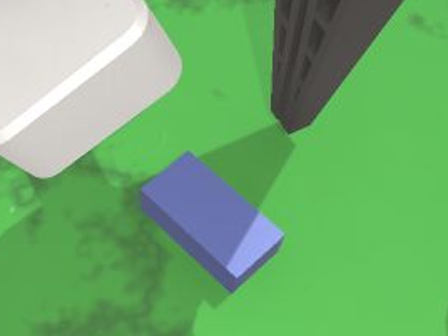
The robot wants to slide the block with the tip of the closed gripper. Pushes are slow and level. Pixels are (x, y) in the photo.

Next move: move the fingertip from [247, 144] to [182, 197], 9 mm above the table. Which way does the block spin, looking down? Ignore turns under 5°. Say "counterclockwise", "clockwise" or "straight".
counterclockwise
